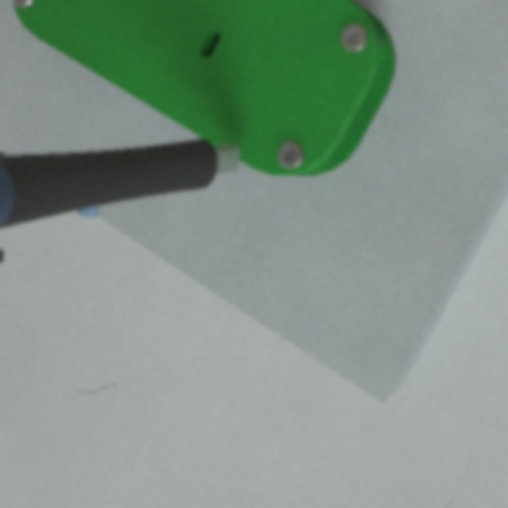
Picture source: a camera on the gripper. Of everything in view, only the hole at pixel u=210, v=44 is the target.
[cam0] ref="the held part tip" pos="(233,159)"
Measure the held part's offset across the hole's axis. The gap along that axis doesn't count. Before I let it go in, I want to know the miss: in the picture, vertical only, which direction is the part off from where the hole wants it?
Down

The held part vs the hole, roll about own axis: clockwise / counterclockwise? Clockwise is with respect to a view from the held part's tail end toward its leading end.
Counterclockwise

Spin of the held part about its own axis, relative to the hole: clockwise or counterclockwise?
Counterclockwise

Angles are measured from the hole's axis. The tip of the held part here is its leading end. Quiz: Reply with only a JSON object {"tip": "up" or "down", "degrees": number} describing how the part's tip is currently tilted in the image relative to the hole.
{"tip": "up", "degrees": 4.3}

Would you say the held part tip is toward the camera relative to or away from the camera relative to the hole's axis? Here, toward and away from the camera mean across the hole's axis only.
Toward

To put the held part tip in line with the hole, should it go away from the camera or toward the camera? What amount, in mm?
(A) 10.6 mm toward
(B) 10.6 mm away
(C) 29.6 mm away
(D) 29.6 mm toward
B

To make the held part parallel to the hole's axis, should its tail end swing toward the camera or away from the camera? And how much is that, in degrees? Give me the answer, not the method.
1.2 deg away

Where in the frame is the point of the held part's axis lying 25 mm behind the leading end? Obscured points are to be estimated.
(153,170)

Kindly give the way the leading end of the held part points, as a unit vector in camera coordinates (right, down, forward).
[0.21, 0.00, 0.98]

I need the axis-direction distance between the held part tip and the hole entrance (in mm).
5.5

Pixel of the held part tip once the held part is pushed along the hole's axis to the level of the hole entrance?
(247,159)
